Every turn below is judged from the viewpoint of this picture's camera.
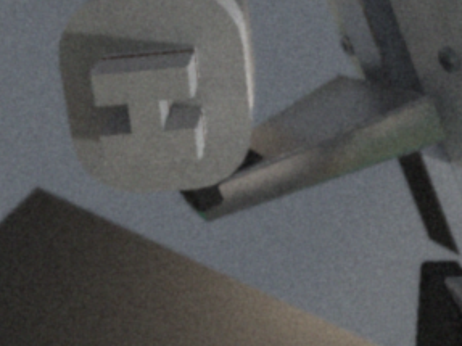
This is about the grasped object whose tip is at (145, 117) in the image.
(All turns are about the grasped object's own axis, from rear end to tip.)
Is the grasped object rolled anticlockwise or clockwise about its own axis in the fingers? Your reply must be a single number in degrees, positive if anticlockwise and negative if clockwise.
-17
